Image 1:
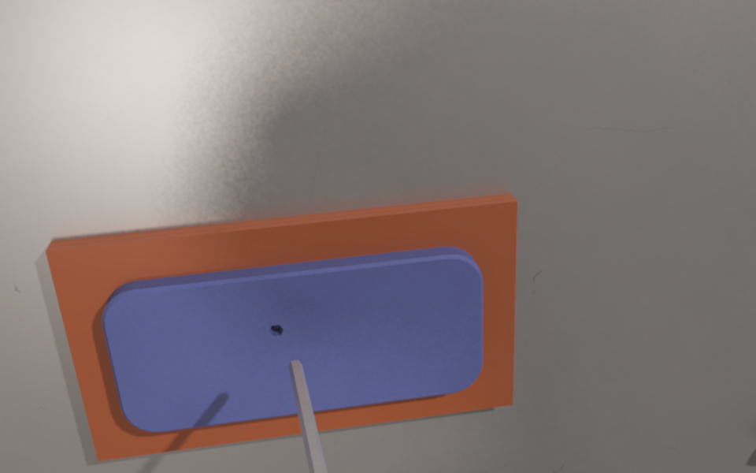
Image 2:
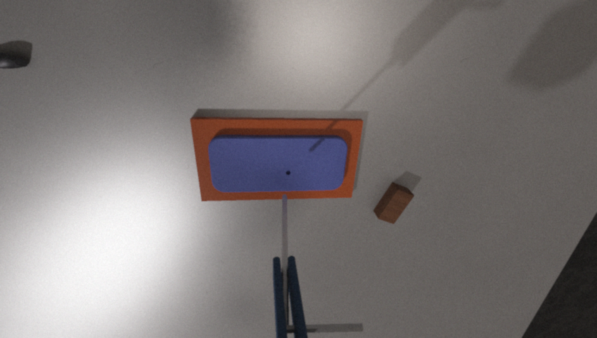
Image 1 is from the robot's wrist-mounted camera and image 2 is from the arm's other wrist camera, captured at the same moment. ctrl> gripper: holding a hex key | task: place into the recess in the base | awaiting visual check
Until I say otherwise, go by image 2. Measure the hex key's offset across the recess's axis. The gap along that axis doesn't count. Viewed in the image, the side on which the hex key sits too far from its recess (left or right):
Left
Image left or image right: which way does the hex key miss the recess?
Image left
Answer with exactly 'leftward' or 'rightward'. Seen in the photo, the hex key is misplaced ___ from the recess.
leftward
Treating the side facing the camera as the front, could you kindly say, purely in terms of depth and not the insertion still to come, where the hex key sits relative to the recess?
Behind it
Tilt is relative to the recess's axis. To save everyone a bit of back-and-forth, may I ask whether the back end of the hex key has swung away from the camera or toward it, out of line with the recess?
Away
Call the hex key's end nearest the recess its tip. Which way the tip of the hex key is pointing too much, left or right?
It points too much to the right.
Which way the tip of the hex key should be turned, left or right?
It should be turned to the left.
